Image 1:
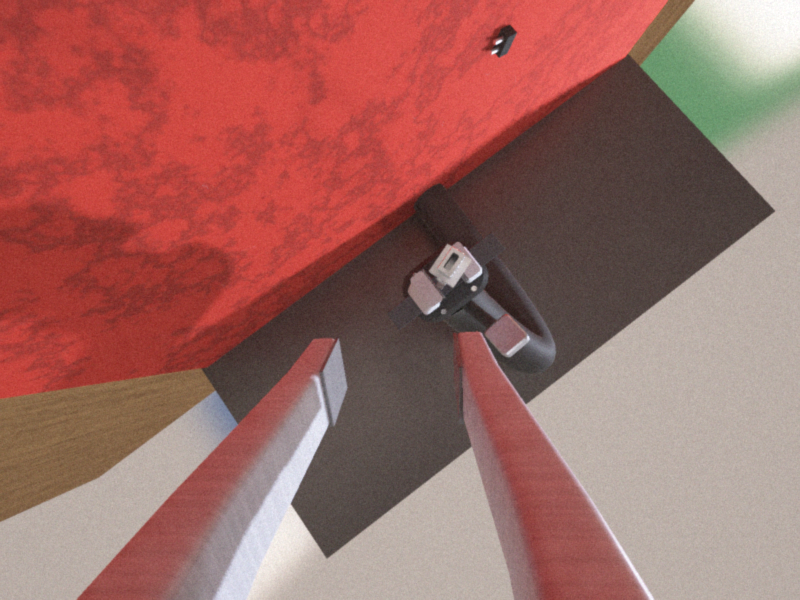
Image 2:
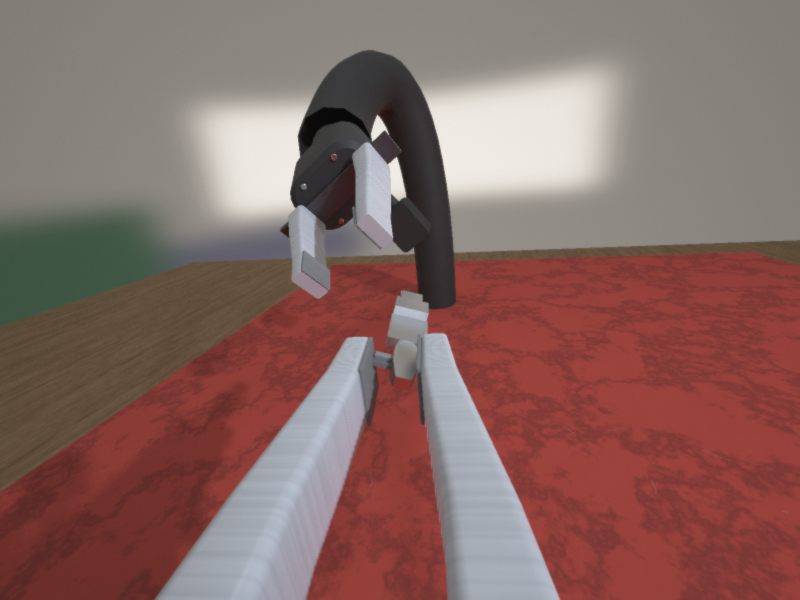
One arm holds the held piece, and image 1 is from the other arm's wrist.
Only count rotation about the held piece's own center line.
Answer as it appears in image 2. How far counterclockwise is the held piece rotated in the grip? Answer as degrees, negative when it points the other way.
-18

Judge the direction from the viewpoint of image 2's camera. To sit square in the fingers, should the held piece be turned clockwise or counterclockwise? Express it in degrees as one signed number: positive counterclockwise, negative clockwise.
18
